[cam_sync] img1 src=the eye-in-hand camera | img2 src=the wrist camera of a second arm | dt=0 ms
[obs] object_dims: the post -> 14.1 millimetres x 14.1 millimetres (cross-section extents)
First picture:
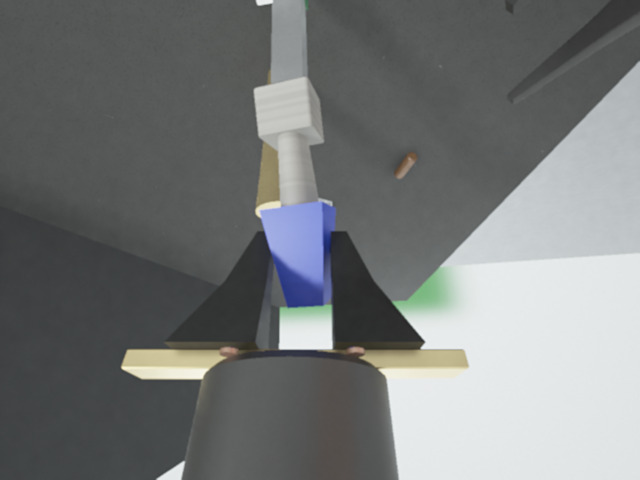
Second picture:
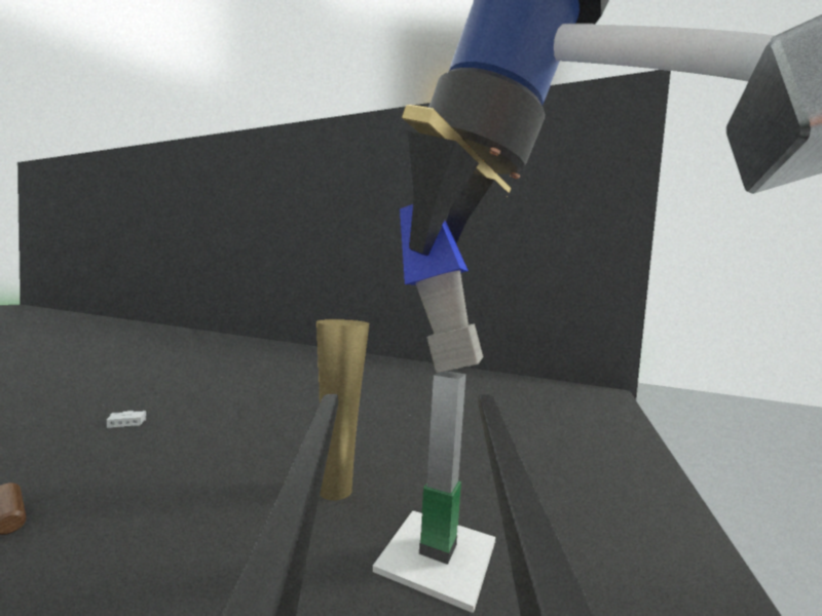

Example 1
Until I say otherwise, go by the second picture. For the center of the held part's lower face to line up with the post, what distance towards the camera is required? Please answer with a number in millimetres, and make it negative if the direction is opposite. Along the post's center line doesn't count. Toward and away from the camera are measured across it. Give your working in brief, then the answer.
The second picture: leading end at [460, 364], post at [450, 374]
The first picture: leading end at [288, 95], post at [290, 92]
Let g be the gap along the axis, d the offset away from the second picture's camera, and s the offset to the right in the second picture
s ≈ 5.2 mm
In the second picture it looks 5.8 mm out along the axis: 0.97 g + 0.23 d = 5.8
In the first picture it looks -0.8 mm across the axis (right is positive): -0.88 d - 0.47 s = -0.8
Solving: g = 6.4 mm, d = -1.9 mm
Answer: -1.9
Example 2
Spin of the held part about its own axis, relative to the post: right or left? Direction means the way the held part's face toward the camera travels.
right
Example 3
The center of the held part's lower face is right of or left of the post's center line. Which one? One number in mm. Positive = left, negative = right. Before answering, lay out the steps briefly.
Leading end at [460, 364], post at [450, 374]
Gap along the axis ≈ 6.4 mm
Pushed straight on, it lands at [459, 376]
Its miss has a component of 9.5 px right
Scale that way ≈ 1.84 px/mm
Offset = 9.5 / 1.84 = 5.2 mm
Answer: -5.2
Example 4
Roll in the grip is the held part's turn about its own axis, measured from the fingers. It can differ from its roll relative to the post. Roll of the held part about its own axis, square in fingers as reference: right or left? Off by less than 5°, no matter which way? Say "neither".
right
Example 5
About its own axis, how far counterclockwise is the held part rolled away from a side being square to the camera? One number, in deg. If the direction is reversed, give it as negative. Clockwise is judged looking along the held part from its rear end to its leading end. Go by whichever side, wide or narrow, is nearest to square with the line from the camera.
-12
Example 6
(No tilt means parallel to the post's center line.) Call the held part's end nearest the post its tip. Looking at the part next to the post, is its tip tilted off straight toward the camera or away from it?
Its tip is tilted off toward the camera.
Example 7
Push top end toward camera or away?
toward
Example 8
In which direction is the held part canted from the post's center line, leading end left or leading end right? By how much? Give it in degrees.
right, 18°
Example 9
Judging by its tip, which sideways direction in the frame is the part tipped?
Right
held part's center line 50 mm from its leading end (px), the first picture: [300, 210]
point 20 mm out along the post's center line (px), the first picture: [290, 129]
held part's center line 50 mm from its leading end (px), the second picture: [437, 275]
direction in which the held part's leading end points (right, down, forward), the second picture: [0.25, 0.97, -0.03]
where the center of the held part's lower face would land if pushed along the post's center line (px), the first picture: [288, 83]
